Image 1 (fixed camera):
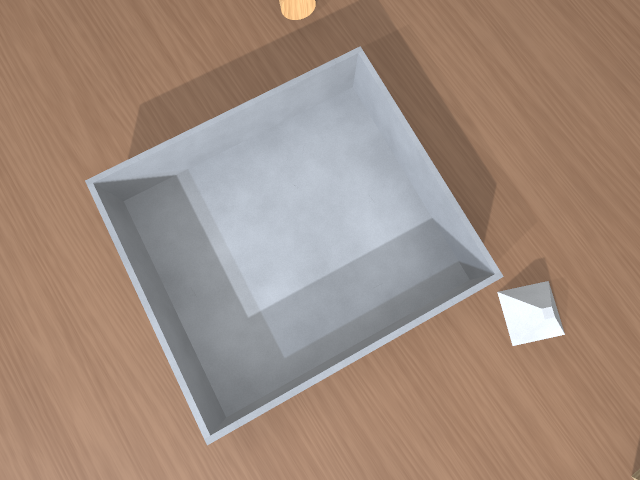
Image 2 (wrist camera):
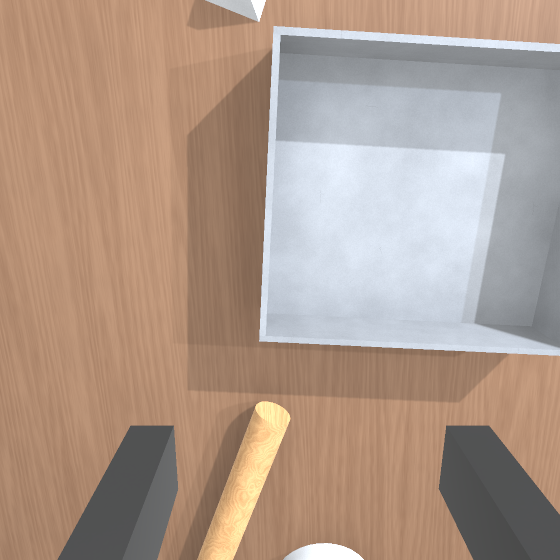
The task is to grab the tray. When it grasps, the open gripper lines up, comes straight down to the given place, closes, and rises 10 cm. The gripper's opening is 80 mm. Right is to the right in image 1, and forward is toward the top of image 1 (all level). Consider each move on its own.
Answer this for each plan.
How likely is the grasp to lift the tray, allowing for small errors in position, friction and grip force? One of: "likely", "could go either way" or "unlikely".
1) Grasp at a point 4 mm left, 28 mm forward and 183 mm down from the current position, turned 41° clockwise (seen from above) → unlikely
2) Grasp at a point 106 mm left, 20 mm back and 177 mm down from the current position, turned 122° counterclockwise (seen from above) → likely
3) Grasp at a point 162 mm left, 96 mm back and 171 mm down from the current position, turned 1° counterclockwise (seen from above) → likely
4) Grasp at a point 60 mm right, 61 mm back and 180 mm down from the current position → likely
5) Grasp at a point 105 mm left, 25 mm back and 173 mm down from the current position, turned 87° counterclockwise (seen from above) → likely
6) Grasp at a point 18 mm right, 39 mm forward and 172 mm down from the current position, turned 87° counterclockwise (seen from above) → unlikely
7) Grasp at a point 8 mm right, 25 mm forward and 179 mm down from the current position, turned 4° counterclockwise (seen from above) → could go either way
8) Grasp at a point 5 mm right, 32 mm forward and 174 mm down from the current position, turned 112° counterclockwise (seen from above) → unlikely
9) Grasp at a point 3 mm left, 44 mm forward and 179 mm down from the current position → unlikely
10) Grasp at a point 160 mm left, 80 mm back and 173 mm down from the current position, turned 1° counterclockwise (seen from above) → likely
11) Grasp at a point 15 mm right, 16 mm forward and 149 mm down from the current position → unlikely
